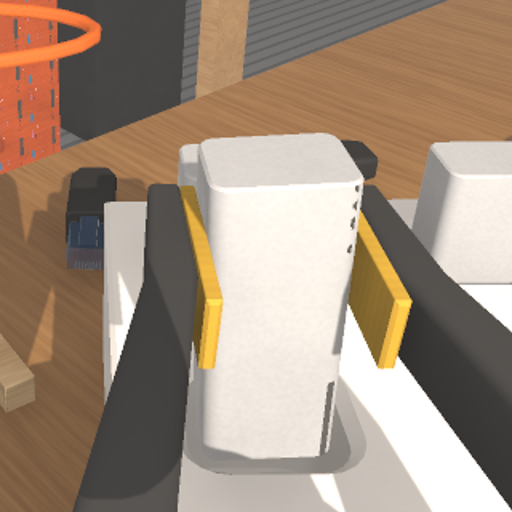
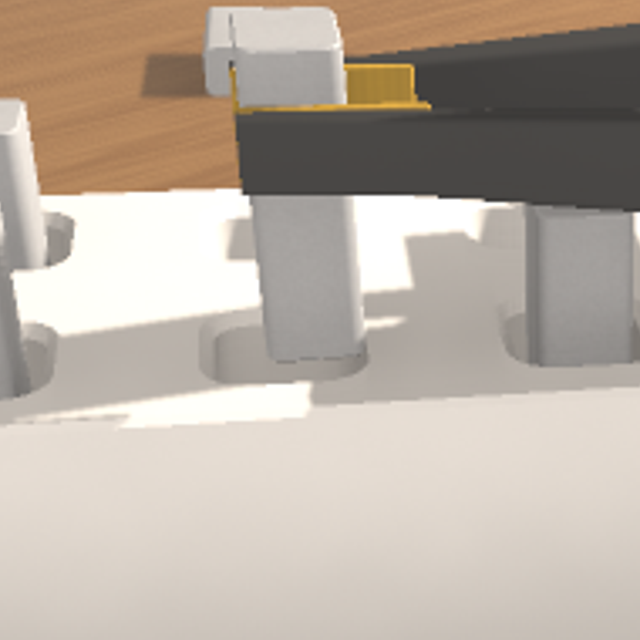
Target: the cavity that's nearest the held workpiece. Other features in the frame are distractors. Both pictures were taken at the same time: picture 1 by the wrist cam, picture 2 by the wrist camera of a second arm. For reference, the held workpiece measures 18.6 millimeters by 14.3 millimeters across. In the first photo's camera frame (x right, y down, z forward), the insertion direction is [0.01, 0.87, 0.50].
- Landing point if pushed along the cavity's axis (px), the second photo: [314, 347]
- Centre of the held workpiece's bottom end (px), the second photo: [313, 333]
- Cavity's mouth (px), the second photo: [282, 343]
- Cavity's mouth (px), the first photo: [264, 412]
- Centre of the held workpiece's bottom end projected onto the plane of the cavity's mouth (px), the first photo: [256, 434]
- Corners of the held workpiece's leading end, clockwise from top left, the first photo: [193, 395], [306, 390], [329, 455], [205, 461]
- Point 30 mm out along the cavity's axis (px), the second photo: [264, 145]
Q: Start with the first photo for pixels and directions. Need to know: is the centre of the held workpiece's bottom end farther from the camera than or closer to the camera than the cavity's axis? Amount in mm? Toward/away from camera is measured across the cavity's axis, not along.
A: Closer, 5.0 mm
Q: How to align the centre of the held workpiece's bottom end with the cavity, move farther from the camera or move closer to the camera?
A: Farther
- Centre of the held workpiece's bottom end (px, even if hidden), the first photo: [258, 424]
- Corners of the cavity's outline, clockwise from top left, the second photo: [212, 315], [346, 308], [357, 373], [213, 382]
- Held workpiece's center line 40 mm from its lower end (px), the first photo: [274, 193]
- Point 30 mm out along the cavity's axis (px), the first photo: [285, 254]
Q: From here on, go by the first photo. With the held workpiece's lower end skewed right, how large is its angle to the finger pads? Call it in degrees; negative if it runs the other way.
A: 4
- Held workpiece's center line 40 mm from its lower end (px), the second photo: [287, 64]
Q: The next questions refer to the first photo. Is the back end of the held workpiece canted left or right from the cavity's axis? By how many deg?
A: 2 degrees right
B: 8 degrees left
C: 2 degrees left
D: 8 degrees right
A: C
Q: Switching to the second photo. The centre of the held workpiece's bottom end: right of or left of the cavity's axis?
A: Right
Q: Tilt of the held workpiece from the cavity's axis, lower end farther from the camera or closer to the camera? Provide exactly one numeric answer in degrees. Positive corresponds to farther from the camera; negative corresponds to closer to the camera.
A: 2
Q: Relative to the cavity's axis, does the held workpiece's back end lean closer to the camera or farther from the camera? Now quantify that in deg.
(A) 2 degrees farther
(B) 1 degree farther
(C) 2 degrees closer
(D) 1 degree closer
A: C
